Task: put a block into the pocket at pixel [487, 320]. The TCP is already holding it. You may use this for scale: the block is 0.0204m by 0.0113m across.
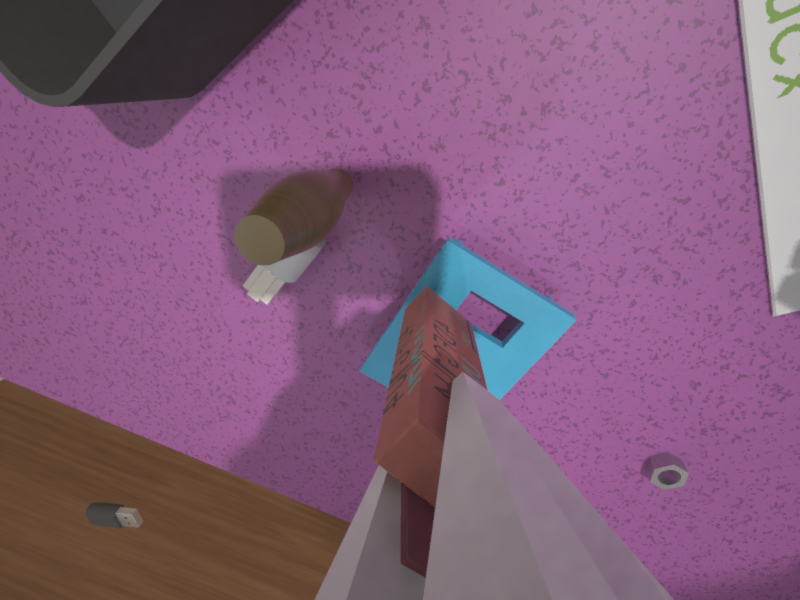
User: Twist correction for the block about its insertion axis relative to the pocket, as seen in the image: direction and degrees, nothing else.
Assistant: counterclockwise 9°

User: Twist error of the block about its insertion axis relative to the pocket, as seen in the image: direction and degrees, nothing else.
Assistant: clockwise 9°

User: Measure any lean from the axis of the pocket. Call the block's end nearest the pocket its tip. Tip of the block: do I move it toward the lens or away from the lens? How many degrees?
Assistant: Toward the lens, 11°

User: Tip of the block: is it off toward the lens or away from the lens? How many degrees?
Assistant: Away from the lens, 11°

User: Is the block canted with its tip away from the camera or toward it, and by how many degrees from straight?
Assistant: Tip away from the camera, 11°

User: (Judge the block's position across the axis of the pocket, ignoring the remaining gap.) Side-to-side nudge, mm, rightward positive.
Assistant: 16.8 mm

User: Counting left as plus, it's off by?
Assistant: 16.8 mm

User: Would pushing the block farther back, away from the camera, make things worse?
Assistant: No

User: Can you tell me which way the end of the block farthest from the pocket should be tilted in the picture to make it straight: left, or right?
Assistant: Left
